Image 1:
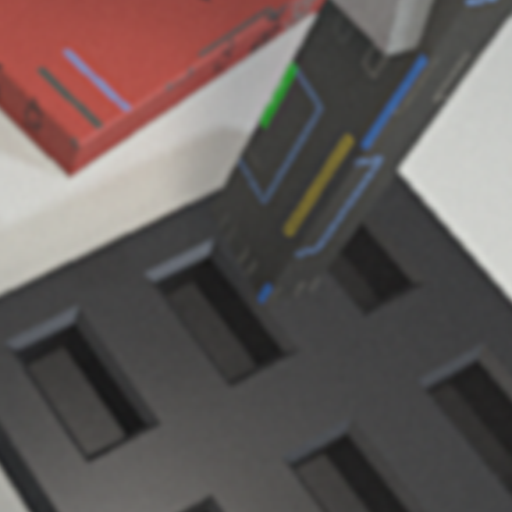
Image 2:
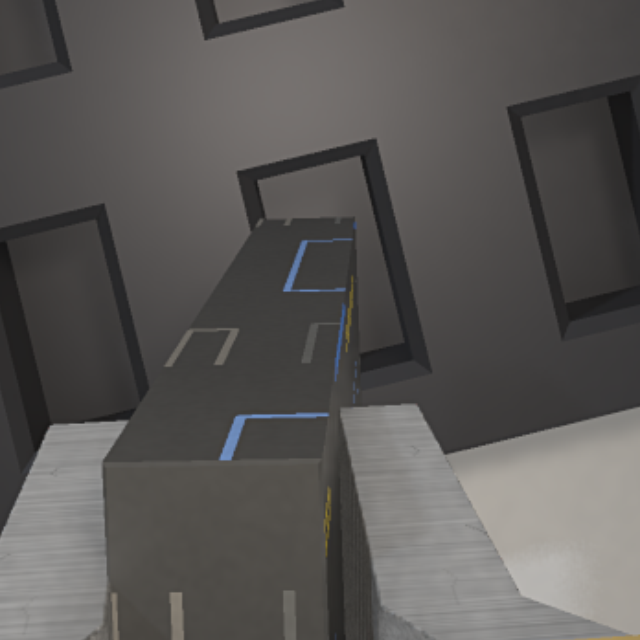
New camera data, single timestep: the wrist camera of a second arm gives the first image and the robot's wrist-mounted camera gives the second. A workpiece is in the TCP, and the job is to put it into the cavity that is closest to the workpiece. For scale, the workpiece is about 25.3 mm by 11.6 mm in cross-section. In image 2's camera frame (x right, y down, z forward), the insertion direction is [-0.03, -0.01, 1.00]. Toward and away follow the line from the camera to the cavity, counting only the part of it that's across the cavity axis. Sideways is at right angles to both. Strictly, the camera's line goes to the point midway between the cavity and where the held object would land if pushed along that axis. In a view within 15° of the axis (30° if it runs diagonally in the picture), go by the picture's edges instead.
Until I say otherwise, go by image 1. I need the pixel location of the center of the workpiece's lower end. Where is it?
x=258, y=250
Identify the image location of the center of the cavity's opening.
x=221, y=311
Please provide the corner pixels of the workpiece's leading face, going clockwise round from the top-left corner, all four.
x=208, y=210, x=255, y=200, x=308, y=292, x=261, y=304
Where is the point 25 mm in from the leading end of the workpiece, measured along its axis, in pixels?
x=306, y=175
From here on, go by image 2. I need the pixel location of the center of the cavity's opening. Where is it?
x=334, y=272
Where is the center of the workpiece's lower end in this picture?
x=311, y=320
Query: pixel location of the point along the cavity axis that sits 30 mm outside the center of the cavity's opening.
x=345, y=306
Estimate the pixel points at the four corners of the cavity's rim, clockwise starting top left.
x=253, y=182, x=365, y=155, x=415, y=363, x=303, y=390
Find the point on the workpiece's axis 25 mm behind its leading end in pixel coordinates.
x=298, y=375
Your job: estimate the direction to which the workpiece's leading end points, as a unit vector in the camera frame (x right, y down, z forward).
[0.05, -0.07, 1.00]
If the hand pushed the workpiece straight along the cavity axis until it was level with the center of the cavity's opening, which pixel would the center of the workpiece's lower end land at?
x=308, y=297
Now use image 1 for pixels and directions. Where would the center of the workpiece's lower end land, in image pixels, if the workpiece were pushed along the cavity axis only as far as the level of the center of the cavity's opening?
x=230, y=295
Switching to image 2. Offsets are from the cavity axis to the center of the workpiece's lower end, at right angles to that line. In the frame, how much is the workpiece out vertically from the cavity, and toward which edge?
3.3 mm, toward the bottom edge
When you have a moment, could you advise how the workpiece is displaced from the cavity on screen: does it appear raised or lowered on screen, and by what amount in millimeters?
Lowered, 3.3 mm
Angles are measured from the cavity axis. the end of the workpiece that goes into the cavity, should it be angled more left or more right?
left
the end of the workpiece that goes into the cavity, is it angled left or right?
right
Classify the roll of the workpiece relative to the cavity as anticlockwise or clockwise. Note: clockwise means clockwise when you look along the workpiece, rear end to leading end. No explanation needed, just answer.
clockwise
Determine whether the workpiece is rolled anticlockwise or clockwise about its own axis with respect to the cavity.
clockwise
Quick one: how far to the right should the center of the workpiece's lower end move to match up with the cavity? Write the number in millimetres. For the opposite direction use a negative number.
3.6
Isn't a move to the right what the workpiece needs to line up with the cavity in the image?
Yes
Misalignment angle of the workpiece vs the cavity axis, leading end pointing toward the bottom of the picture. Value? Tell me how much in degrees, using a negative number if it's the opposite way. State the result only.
-3
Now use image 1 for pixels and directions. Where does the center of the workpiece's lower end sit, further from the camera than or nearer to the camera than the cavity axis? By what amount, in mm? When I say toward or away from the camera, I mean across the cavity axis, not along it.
4.9 mm further
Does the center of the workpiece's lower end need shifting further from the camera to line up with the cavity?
no
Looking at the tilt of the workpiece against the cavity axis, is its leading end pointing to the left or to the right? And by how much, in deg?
0°
